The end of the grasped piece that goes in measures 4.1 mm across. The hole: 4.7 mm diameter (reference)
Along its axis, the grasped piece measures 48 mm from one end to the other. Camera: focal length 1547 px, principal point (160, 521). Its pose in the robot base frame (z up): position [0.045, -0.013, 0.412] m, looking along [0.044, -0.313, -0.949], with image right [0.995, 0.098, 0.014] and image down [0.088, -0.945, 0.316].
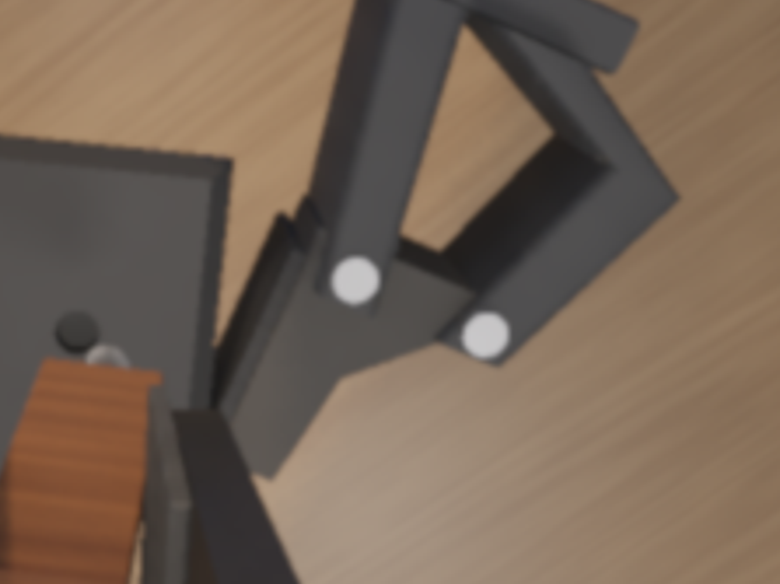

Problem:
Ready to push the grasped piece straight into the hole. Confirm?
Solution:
Not yet. Tilt the grasped piece's rear end 5° to the right and 11° toward the top of the picture, pivoting on its tip. Shift the grasped piece 3 mm to the left and 1 mm toward the top of the picture. Then guide it straight in.
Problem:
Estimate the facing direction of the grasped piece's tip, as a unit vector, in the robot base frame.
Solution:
[0.06, 0.12, -0.99]
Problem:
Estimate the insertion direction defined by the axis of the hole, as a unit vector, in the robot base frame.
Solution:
[0.00, -0.07, -1.00]
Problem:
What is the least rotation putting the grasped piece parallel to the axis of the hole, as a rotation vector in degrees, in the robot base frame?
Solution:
[-11, 4, 0]
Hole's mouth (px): (77, 332)
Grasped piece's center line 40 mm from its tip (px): (56, 553)
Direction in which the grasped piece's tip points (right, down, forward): [0.06, -0.42, 0.90]
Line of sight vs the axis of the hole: 7°
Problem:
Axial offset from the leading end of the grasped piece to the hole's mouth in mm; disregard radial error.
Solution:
Unclear from nearly end-on: about 14 to 32 mm. A look from the side would settle it.
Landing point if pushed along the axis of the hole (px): (108, 340)
